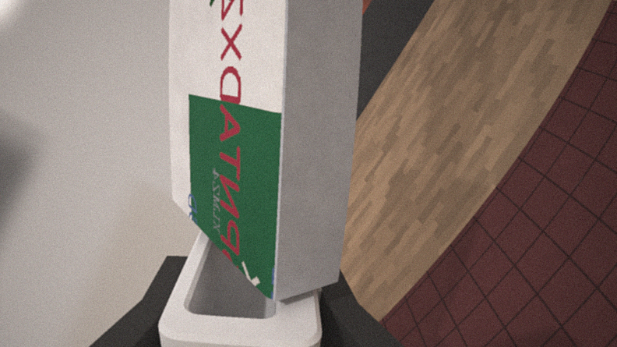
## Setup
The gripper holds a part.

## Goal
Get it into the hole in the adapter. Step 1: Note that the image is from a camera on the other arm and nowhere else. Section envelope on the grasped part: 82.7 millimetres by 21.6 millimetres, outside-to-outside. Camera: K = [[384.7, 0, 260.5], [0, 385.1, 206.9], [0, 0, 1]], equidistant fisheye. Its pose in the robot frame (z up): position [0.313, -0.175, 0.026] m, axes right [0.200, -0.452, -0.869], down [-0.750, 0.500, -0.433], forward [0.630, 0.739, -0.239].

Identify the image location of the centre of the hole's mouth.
(245, 238)
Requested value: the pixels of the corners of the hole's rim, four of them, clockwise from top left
(229, 195), (279, 197), (275, 316), (185, 310)
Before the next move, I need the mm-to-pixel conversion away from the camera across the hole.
1.3
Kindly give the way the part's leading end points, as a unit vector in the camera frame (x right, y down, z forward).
[-0.03, 0.93, 0.36]
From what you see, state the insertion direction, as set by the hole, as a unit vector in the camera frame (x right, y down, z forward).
[-0.03, 0.93, 0.37]
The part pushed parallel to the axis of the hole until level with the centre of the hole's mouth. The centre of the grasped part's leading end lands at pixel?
(236, 238)
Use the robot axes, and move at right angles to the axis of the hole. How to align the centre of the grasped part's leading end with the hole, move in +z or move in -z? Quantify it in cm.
-z, 0.26 cm
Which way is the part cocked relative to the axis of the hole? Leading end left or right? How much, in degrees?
0°
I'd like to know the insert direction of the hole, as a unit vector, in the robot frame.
[-0.47, 0.75, -0.47]
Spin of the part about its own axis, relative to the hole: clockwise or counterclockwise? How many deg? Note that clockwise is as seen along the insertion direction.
Counterclockwise, 32°
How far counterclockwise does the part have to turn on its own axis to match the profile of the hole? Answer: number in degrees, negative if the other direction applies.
-32
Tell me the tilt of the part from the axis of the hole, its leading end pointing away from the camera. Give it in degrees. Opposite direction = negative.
-1
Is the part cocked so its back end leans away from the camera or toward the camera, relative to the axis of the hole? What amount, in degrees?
Away, 1°
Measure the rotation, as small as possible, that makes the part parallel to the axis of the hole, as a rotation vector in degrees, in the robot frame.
[0, 0, -1]
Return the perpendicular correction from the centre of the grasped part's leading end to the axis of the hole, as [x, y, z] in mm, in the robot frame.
[0.4, -1.4, -2.6]
